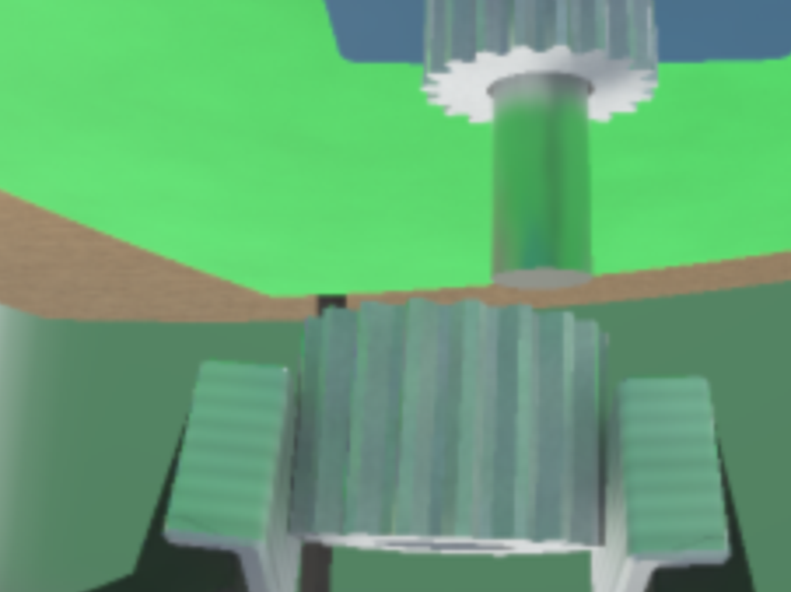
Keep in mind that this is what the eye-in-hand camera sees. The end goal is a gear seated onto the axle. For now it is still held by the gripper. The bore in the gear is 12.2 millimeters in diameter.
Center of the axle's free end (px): (541, 279)
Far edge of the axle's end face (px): (539, 288)
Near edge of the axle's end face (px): (543, 268)
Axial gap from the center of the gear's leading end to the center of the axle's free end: 9.6 mm
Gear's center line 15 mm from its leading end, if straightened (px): (449, 500)
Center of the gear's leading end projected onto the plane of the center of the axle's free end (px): (456, 235)
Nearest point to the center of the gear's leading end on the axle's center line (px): (541, 365)

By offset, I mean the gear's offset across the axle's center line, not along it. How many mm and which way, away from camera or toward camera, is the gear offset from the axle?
20.3 mm toward the camera.

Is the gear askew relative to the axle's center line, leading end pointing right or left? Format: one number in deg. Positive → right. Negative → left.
1

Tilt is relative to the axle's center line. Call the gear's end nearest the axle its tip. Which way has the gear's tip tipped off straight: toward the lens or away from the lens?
Away from the lens, by 4°.

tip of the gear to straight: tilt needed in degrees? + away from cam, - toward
-4°
